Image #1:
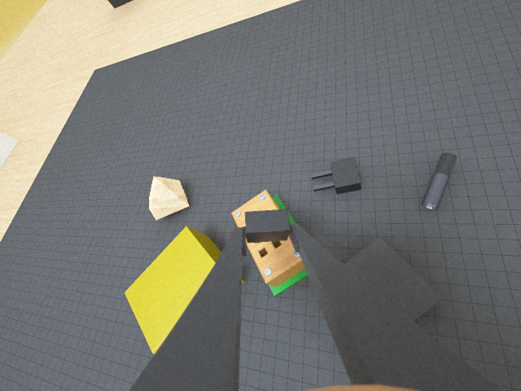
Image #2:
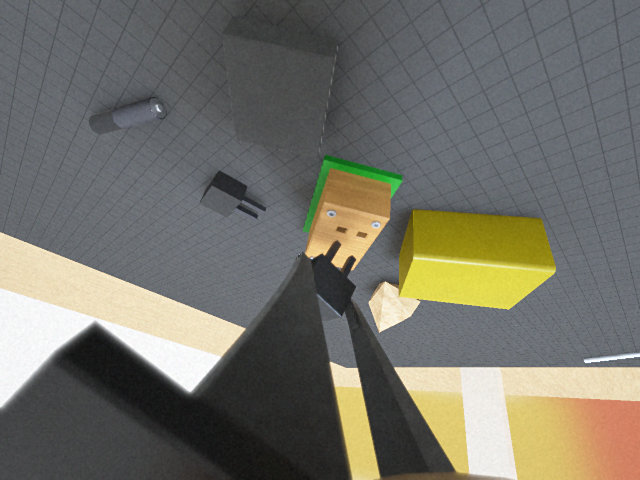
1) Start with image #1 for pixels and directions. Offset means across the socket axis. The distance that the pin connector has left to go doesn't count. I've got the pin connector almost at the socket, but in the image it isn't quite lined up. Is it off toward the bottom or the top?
top
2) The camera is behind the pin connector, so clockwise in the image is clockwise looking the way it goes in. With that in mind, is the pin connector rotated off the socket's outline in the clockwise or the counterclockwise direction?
It's rotated off in the clockwise direction.
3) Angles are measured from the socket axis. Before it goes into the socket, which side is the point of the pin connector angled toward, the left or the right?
It's angled toward the left.
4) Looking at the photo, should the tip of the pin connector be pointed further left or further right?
It should be pointed further right.
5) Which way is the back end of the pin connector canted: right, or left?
It's canted right.
